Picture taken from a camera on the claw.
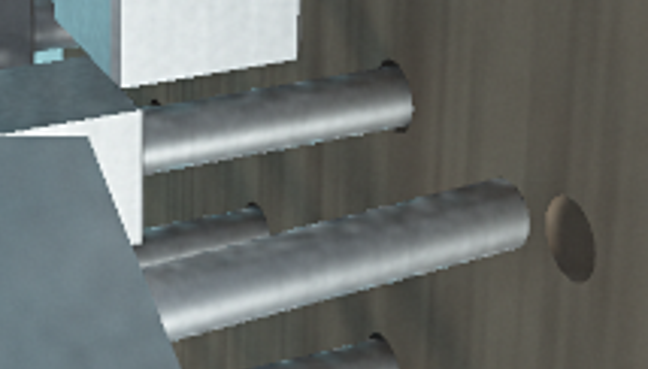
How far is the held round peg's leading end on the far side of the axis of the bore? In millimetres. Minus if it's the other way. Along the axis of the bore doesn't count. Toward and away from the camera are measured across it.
1
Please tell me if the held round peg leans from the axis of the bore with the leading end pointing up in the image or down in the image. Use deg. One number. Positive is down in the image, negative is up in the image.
-2
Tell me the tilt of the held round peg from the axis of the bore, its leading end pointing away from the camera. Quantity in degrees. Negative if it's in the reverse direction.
1
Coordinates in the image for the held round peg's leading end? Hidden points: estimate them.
[511, 211]
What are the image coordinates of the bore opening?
[570, 239]
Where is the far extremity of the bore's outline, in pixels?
[548, 243]
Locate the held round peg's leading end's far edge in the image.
[494, 215]
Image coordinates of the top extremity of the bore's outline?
[559, 195]
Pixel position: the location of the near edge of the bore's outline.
[593, 234]
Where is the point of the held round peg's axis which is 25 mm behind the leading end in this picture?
[200, 292]
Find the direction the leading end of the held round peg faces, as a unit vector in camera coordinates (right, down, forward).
[0.91, -0.15, 0.39]
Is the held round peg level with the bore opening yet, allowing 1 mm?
No
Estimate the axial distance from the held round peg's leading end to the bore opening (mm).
4 mm
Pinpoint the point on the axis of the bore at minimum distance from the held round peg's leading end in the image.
[528, 248]
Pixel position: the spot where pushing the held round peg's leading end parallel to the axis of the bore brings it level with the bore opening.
[553, 203]
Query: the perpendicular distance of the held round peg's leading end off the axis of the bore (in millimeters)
3 mm
